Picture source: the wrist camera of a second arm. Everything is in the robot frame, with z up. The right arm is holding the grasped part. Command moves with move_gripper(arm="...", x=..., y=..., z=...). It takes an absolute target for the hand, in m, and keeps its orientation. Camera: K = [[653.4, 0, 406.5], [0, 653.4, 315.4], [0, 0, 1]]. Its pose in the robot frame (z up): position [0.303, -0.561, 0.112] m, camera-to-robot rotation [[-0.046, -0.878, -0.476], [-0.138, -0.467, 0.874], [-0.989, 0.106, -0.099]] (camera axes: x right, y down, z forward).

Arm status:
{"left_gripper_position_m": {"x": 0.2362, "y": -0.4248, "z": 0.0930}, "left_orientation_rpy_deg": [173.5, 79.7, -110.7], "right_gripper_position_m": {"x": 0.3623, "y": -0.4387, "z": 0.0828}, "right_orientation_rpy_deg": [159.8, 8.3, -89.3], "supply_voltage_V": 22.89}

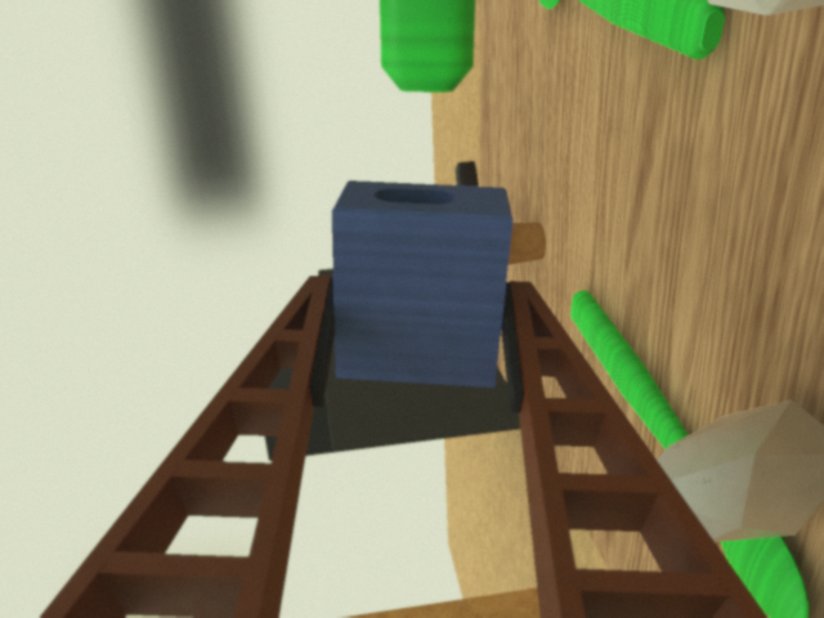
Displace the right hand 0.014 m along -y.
move_gripper(arm="right", x=0.3623, y=-0.4527, z=0.0828)

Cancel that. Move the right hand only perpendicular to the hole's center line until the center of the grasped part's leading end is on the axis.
move_gripper(arm="right", x=0.3623, y=-0.4249, z=0.0821)
